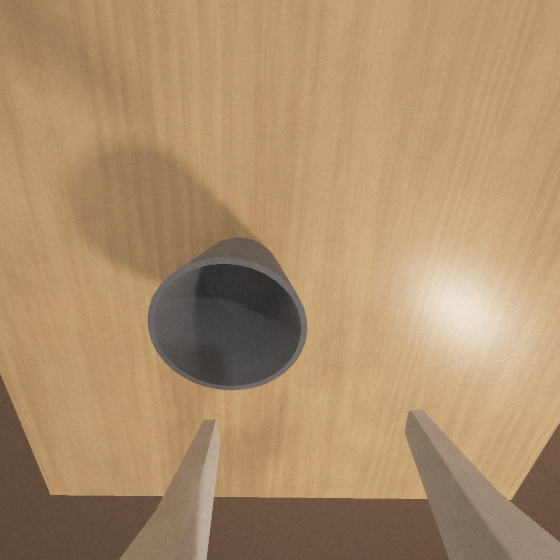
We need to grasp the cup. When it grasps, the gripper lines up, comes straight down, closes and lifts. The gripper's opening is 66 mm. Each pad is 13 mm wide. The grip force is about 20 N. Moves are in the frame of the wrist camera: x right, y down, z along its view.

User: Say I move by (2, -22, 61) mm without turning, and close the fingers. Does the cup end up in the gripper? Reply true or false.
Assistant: false

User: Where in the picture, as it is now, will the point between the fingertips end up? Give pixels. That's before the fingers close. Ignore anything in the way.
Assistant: (305, 334)

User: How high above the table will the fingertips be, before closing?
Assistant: 75 mm

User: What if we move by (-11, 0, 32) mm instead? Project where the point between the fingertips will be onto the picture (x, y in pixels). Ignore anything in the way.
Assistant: (281, 393)
